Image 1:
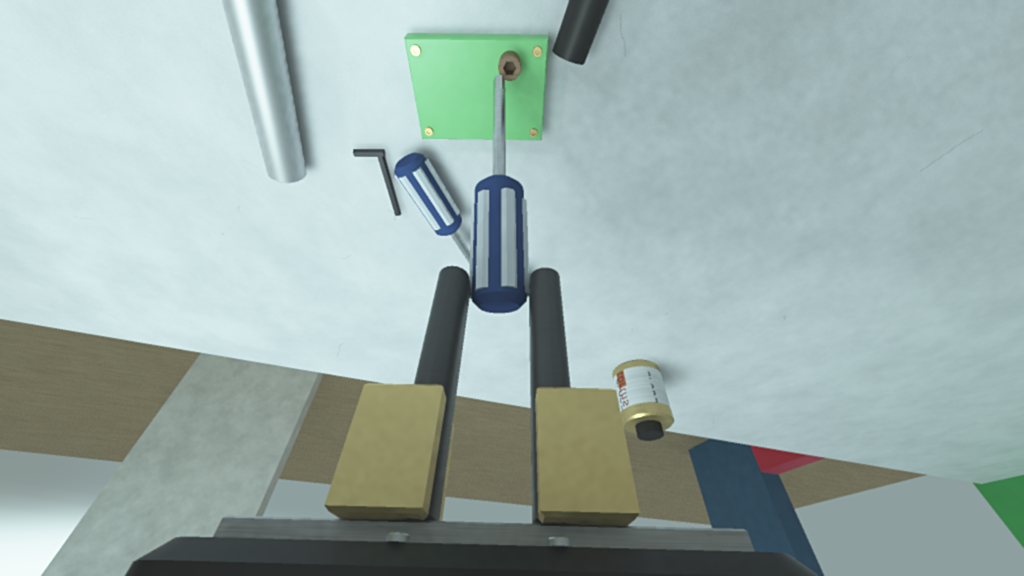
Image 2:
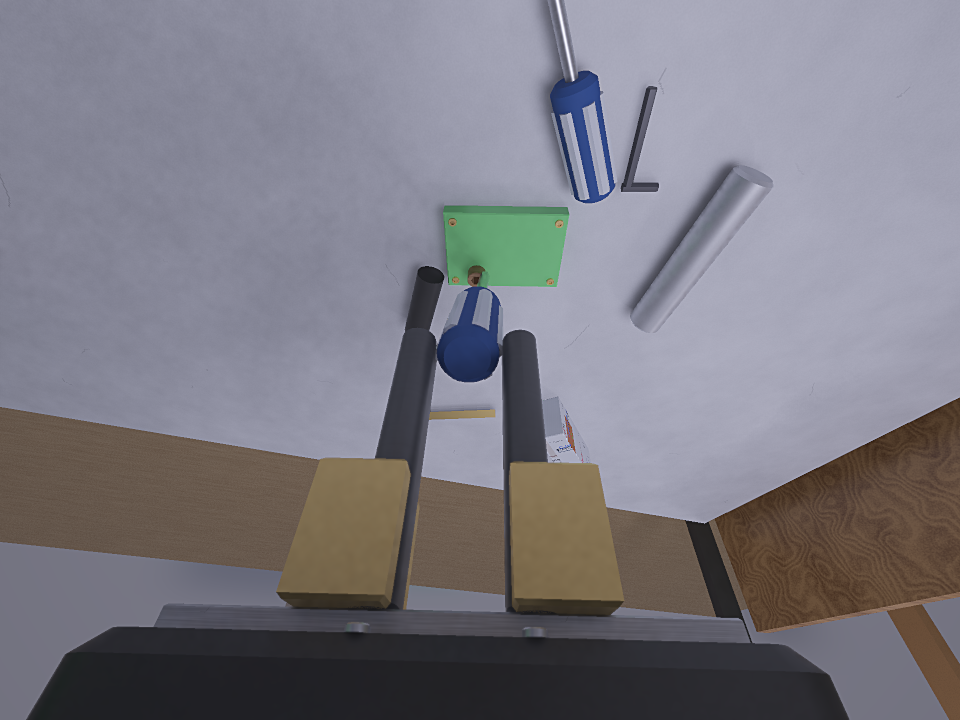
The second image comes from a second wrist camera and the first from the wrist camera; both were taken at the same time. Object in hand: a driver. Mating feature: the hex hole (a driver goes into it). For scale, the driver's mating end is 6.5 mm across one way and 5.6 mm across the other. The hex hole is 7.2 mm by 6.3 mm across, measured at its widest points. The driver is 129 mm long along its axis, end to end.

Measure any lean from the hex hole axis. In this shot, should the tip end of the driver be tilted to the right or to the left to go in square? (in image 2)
It should be tilted to the left.
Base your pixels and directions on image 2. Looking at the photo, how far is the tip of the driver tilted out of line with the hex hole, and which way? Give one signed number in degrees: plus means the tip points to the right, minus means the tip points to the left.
2.8°
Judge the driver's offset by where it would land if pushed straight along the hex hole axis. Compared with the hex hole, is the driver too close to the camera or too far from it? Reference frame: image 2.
Too close
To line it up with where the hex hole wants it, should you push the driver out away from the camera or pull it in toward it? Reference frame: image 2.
Push out
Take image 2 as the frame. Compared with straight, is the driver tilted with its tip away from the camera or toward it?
It's tilted with its tip away from the camera.
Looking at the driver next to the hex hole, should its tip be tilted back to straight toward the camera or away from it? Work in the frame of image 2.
Its tip should be tilted back toward the camera.
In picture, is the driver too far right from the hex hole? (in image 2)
Yes
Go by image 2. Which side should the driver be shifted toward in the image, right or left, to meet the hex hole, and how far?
Left, 5 mm
